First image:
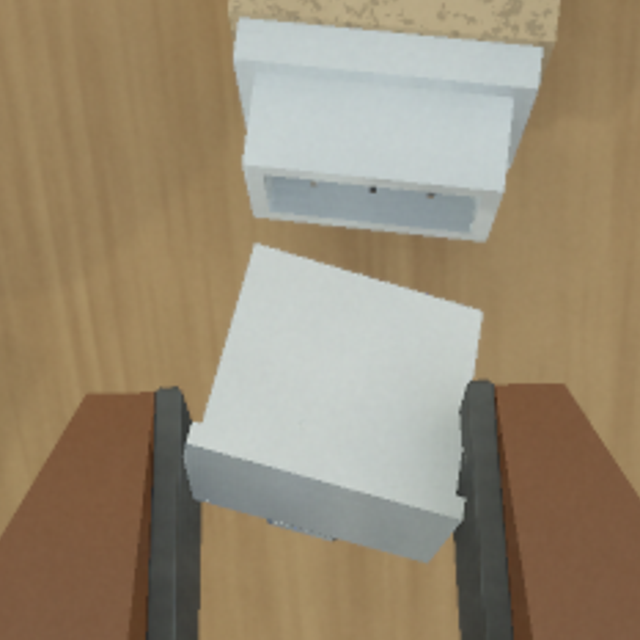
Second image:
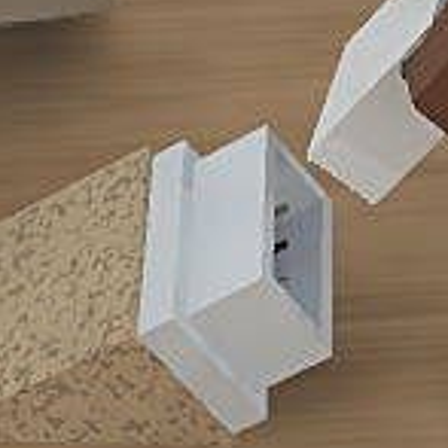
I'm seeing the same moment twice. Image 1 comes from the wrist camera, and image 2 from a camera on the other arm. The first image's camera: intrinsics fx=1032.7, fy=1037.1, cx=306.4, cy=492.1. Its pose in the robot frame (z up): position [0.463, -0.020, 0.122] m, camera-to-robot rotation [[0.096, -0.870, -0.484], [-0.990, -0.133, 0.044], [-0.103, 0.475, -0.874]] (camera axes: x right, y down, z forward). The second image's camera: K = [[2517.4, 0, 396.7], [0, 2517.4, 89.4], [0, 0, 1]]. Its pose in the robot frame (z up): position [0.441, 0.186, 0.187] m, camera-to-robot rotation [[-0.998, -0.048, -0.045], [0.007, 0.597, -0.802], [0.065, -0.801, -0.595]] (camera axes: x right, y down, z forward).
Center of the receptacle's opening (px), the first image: (370, 205)
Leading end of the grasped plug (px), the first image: (358, 304)
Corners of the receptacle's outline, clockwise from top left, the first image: (262, 174), (481, 197), (470, 233), (269, 211)
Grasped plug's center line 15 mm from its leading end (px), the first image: (328, 441)
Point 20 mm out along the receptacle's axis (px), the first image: (346, 396)
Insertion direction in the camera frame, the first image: [0.13, -0.98, 0.13]
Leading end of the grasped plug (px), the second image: (358, 123)
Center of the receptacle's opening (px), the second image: (298, 237)
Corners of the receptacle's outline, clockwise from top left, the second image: (276, 146), (322, 200), (322, 332), (272, 277)
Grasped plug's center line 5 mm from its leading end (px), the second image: (387, 93)
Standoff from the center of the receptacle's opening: 13.4 mm
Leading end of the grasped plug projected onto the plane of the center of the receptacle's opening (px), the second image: (250, 180)
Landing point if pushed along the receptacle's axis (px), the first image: (375, 166)
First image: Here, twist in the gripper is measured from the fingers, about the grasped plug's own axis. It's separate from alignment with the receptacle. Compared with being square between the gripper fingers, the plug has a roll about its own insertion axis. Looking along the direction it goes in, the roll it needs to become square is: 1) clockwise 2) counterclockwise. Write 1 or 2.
2
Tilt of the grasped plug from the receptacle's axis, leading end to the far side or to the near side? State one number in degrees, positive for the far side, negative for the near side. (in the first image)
21
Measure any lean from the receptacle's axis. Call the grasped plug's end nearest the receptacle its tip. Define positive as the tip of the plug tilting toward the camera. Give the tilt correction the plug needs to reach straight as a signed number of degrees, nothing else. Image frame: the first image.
21
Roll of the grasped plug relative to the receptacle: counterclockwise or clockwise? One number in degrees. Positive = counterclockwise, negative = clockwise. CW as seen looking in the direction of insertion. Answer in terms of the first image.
-10
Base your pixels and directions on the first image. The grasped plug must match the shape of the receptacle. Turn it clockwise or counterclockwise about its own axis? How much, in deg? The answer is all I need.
10 degrees counterclockwise
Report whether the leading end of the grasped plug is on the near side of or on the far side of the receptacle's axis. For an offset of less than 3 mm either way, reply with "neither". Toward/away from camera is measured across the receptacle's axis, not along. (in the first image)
Near side
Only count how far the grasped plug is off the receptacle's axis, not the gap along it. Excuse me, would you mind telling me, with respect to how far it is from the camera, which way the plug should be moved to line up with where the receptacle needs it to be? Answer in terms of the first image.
Farther from the camera
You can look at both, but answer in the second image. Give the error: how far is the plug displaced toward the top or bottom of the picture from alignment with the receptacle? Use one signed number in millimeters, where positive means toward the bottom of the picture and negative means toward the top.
-7.6 mm
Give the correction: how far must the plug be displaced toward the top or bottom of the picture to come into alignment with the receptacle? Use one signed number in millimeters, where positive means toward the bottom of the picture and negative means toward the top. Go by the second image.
+7.6 mm
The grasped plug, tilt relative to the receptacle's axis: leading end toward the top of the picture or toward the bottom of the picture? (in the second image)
Down
